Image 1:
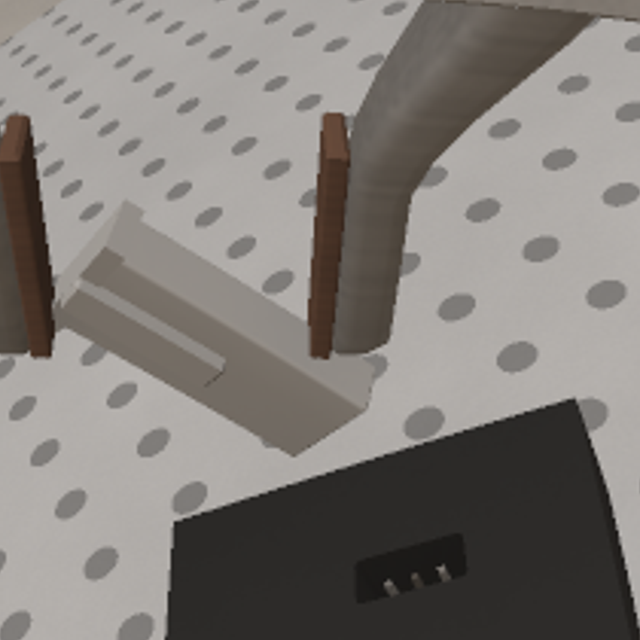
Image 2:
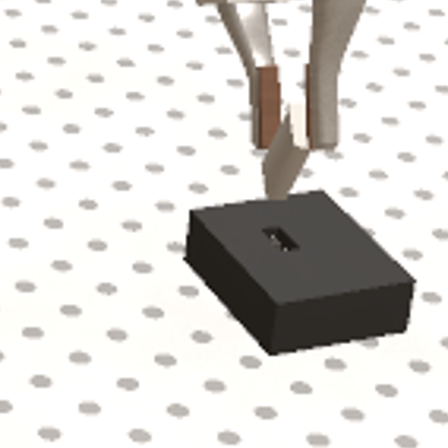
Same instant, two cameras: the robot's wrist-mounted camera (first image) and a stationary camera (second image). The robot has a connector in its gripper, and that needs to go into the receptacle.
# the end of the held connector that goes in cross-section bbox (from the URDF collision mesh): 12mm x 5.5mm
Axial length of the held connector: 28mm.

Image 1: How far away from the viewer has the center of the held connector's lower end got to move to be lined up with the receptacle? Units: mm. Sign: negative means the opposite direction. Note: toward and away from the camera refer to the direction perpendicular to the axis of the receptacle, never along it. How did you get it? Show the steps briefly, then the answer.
Image 1: tip at (334, 414), receptacle at (409, 568)
Image 2: tip at (272, 181), receptacle at (280, 238)
Let g be the gap along the axis, d the offset away from image 1's camera, and s the offset to the right in image 1
s ≈ 1.6 mm
In image 1 it looks 16.2 mm out along the axis: 0.66 g + 0.75 d - 0.01 s = 16.2
In image 2 it looks 14.8 mm out along the axis: 0.86 g - 0.4 d + 0.3 s = 14.8
Solving: g = 19.0 mm, d = 4.9 mm
Answer: -4.9
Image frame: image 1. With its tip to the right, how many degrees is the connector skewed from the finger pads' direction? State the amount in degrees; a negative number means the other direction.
55
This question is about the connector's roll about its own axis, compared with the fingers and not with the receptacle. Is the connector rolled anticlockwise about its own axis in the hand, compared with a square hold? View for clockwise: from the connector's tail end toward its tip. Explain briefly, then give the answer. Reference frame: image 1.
Across its tip, its midline runs from (329, 436) to (339, 392)
Square in the fingers, that would run from (336, 430) to (332, 398)
So it's rolled about 23° clockwise
Answer: No
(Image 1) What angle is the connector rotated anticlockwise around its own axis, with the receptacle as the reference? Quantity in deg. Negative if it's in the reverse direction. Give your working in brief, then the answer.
Across its tip, its midline runs from (329, 436) to (339, 392)
Matched to the receptacle, that would run from (334, 432) to (335, 396)
So it's rolled about 15° clockwise
Answer: -15
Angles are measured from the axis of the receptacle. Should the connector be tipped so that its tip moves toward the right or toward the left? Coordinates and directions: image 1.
Its tip should move toward the left.
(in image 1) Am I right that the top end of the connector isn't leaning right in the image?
Yes
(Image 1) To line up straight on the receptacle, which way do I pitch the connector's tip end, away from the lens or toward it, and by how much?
Away from the lens, 15°
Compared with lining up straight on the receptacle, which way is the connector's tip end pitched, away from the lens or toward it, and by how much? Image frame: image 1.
Toward the lens, 15°
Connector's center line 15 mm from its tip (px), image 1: (205, 335)
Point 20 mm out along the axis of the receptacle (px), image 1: (334, 444)
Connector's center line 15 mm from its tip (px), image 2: (288, 152)
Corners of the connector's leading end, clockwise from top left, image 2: (260, 162), (279, 163), (285, 201), (266, 200)
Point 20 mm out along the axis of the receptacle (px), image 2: (290, 175)
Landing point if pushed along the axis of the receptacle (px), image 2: (264, 241)
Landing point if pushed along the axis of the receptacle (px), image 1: (404, 530)
